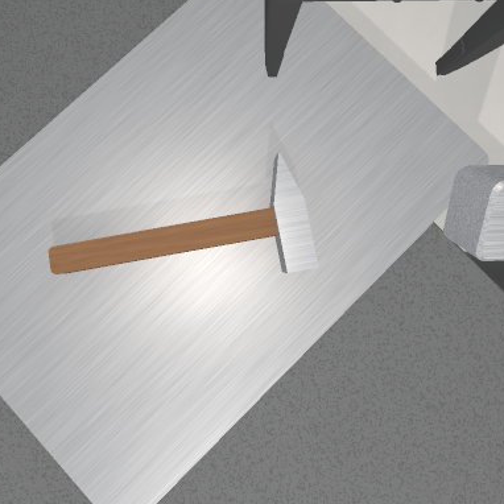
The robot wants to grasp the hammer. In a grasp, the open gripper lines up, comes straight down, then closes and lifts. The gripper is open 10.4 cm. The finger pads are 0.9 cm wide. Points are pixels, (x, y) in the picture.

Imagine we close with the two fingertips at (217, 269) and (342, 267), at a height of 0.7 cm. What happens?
It's held firmly, and lifts cleanly.
